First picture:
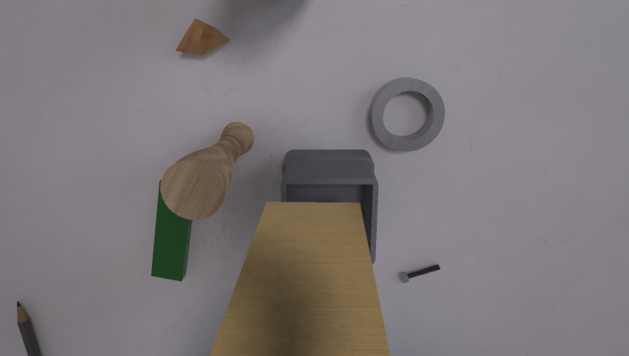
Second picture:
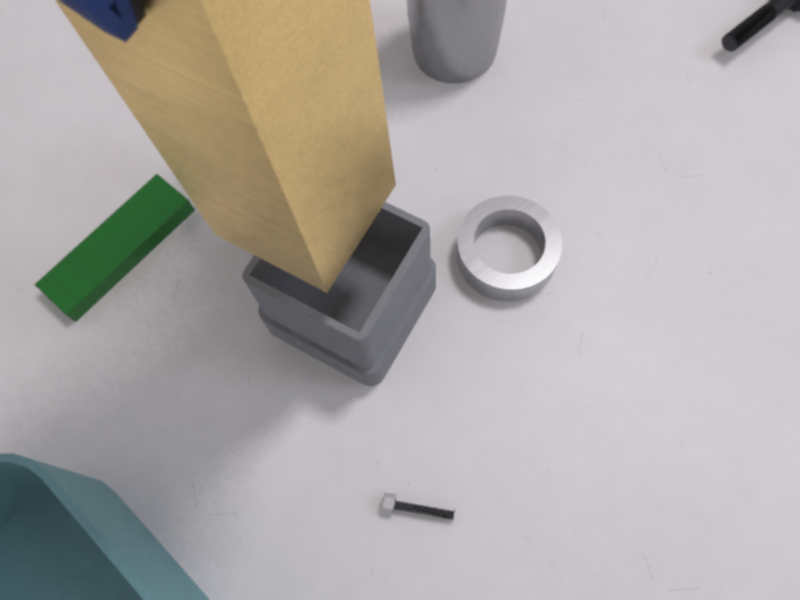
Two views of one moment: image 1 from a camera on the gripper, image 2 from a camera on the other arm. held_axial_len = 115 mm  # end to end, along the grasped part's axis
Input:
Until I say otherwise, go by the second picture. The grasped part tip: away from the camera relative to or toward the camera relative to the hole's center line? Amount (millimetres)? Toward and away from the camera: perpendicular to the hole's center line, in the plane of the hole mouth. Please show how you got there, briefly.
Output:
The second picture: leading end at (305, 209), hole at (336, 251)
The first picture: leading end at (313, 244), hole at (329, 224)
Let g be the gap along the axis, d the offset away from the second picture's camera, and s the offset to the right in the second picture
s ≈ -5.1 mm
In the second picture it looks 14.3 mm out along the axis: 0.44 g + 0.9 d + 0.02 s = 14.3
In the first picture it looks 8.3 mm out along the axis: 0.41 g - 0.65 d - 0.63 s = 8.3
Solving: g = 21.3 mm, d = 5.6 mm
So: 5.6 mm away
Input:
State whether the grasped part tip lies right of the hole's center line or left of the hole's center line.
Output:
Left
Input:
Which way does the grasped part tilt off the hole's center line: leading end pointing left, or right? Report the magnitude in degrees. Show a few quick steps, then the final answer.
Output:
Leading end at (305, 209)
50 mm back along its center line: (265, 107)
If it were straight, that would be at (270, 106)
The difference has a component of 4.7 px left
At about 4.31 px/mm, that's 4.7 / 4.31 = 1.1 mm
Its rear end leans asin(1.1 / 50) = 1° that way, so its leading end points right
So: 1° right
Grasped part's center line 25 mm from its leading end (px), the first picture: (310, 275)
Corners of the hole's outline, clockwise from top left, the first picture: (286, 184), (373, 184), (370, 261), (288, 261)
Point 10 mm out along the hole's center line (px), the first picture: (329, 233)
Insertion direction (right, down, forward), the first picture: [0.01, -0.31, 0.95]
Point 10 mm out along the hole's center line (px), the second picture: (332, 237)
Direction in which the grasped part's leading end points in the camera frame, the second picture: [0.07, 0.36, 0.93]
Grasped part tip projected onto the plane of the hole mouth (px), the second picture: (316, 240)
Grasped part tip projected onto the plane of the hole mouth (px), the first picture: (313, 223)
